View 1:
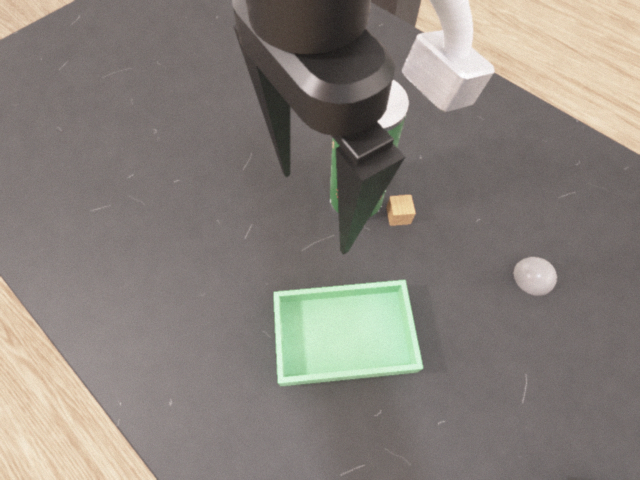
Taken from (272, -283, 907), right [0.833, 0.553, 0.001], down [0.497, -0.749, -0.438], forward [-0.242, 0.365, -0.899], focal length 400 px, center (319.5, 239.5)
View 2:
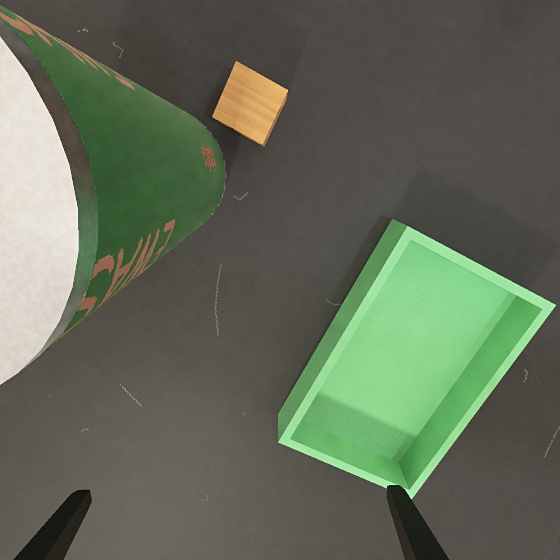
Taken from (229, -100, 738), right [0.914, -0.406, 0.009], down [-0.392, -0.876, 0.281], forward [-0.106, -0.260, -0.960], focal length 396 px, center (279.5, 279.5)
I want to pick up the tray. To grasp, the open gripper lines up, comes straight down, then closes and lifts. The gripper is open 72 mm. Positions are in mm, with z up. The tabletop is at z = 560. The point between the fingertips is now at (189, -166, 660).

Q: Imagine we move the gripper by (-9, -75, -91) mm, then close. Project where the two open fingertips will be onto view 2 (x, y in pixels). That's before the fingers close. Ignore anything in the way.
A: (232, 466) and (372, 464)

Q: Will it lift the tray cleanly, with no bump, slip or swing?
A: No
